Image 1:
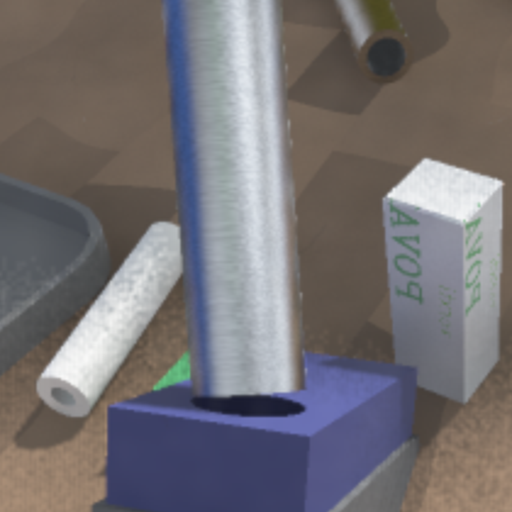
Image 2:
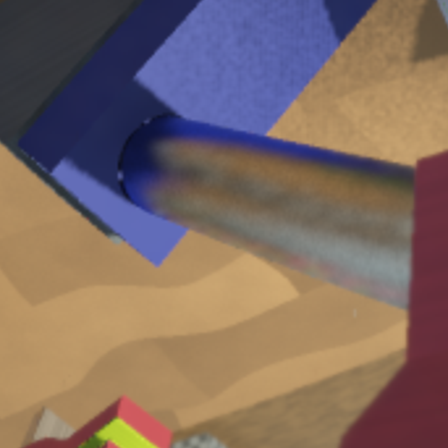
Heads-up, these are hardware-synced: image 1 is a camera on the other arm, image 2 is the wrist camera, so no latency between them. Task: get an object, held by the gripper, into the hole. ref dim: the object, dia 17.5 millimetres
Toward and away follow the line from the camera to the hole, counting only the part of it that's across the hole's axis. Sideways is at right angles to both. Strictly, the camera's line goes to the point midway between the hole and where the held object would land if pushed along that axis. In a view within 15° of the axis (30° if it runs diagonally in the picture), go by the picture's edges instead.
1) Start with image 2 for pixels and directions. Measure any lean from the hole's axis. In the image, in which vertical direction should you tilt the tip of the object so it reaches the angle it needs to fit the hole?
Up
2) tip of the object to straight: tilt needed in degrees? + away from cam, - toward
-9°
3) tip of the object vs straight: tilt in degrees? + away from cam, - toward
+9°
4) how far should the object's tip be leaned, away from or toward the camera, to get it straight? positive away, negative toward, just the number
-9°
